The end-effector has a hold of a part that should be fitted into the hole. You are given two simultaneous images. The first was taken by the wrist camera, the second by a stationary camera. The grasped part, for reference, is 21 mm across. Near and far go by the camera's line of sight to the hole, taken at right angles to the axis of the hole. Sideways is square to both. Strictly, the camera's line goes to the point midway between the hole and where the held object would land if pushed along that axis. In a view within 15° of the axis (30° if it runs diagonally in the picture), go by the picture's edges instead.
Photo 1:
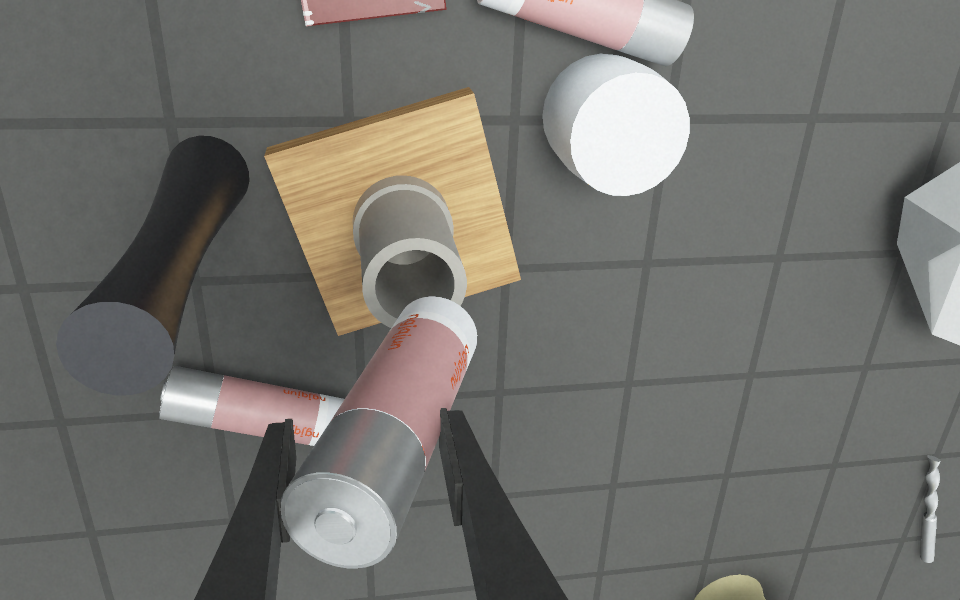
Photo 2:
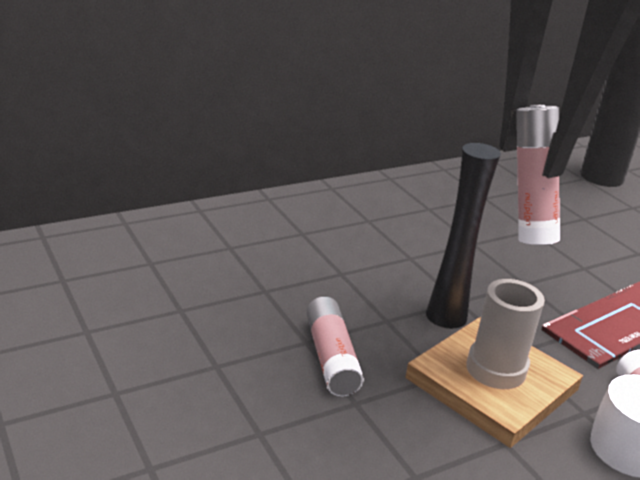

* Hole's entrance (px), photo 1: (415, 286)
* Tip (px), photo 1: (437, 333)
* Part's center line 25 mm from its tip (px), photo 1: (410, 384)
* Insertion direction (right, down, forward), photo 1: [-0.16, -0.45, 0.88]
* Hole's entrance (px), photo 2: (515, 294)
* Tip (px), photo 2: (539, 240)
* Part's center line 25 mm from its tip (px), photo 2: (538, 194)
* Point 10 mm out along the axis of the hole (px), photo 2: (519, 279)
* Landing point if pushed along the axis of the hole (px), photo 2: (524, 295)
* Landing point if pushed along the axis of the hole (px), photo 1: (423, 274)

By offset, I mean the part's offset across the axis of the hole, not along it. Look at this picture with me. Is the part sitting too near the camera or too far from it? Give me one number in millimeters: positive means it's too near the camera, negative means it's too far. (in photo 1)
+3.4 mm

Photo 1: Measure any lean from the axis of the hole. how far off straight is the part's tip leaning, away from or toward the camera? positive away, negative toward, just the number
+5°

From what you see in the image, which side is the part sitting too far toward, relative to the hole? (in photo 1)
The right

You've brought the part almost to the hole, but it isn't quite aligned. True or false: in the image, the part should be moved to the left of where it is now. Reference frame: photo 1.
True

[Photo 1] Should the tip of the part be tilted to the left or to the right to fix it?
The tip should be tilted to the left.

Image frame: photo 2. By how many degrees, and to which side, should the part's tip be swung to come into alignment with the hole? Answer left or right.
15 degrees, left

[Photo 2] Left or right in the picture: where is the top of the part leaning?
Left
